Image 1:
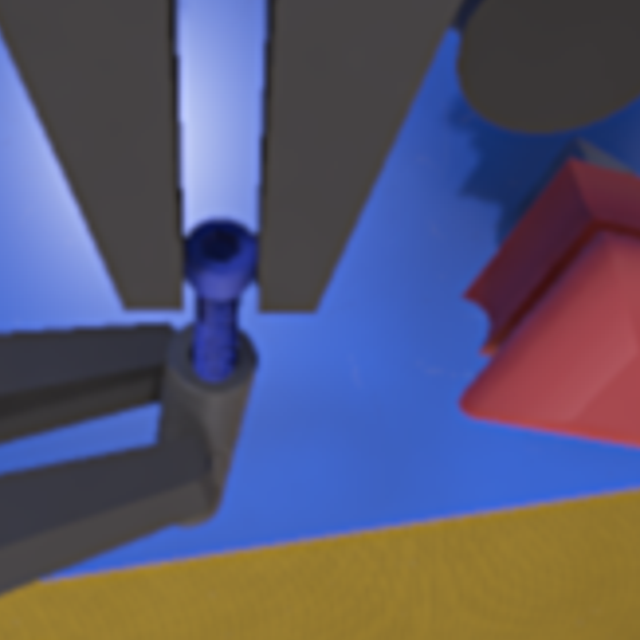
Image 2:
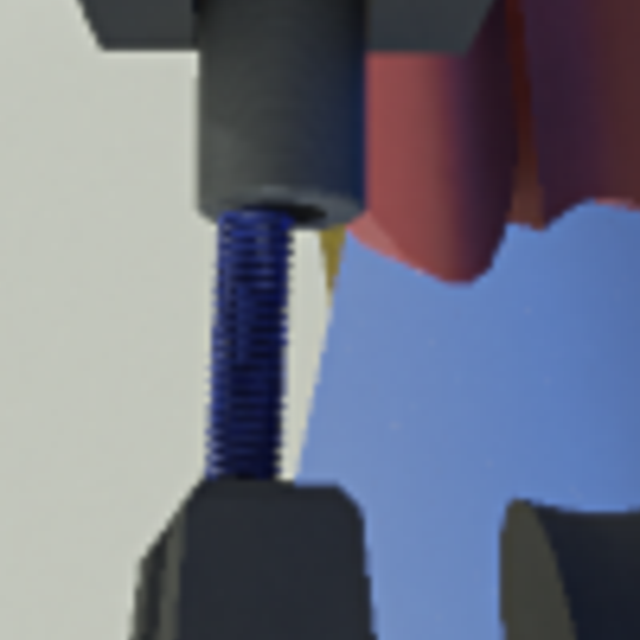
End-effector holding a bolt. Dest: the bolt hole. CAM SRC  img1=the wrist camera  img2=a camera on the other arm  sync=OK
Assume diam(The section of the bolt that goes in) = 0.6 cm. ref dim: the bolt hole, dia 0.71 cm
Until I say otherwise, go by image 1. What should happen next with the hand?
Swing the bolt's rear end 4° right and 3° farther from the camera, pivoting on its tip. Move the bolt 1.8 mm farther from the camera. Then guide it straight in.
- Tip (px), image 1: (214, 364)
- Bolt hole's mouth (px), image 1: (213, 355)
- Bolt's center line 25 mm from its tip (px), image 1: (219, 267)
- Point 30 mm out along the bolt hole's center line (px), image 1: (239, 227)
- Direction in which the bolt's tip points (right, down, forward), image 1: [-0.01, 0.49, 0.87]
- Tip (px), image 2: (255, 220)
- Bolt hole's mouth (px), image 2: (280, 213)
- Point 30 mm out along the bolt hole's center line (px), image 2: (274, 623)
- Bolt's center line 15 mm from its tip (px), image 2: (246, 416)
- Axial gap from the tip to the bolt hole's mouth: 0.6 mm
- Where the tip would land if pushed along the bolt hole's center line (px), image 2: (255, 212)
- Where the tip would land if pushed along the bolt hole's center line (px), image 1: (213, 366)
